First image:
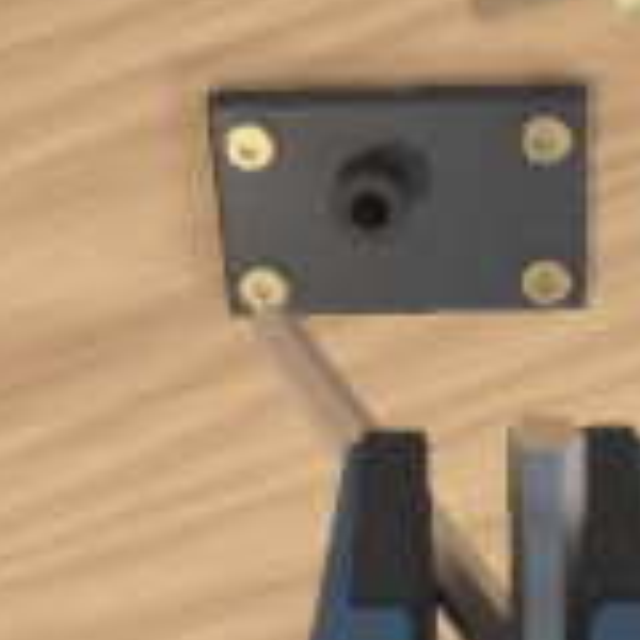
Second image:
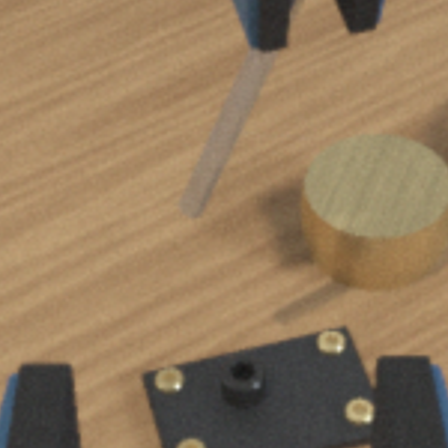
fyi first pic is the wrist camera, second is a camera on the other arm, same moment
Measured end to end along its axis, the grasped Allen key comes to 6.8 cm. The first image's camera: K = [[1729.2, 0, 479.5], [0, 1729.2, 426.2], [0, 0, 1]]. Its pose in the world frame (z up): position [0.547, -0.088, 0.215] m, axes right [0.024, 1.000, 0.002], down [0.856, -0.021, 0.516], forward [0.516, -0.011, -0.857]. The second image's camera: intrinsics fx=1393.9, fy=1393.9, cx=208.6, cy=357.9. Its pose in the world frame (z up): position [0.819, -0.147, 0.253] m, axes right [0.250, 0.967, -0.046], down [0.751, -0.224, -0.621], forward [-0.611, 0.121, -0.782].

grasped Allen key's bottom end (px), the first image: [268, 322]
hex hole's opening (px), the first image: [369, 211]
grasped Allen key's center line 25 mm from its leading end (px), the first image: [353, 437]
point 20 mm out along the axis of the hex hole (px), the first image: [360, 281]
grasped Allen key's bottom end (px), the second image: [189, 211]
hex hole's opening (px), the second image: [242, 371]
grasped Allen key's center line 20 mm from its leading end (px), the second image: [225, 133]
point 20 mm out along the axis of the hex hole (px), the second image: [240, 312]
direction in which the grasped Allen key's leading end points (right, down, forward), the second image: [-0.35, 0.66, 0.67]
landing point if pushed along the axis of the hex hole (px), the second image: [200, 353]
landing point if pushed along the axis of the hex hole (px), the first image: [305, 156]

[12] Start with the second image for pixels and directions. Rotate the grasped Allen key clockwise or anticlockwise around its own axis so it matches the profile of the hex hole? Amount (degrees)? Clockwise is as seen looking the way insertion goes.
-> Hard to tell from this view: somewhere between 8 degrees clockwise and 26 degrees anticlockwise. I'd look again from closer, or from another side.

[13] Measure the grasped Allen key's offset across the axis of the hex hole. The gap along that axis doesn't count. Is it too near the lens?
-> No

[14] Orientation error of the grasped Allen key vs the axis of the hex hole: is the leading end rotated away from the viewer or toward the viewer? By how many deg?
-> 5 degrees toward

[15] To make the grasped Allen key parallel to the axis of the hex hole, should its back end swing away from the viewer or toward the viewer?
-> toward

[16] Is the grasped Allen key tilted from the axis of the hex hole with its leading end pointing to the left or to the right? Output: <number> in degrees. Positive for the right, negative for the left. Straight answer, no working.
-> -23

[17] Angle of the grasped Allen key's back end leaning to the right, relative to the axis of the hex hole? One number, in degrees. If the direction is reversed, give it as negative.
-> 23
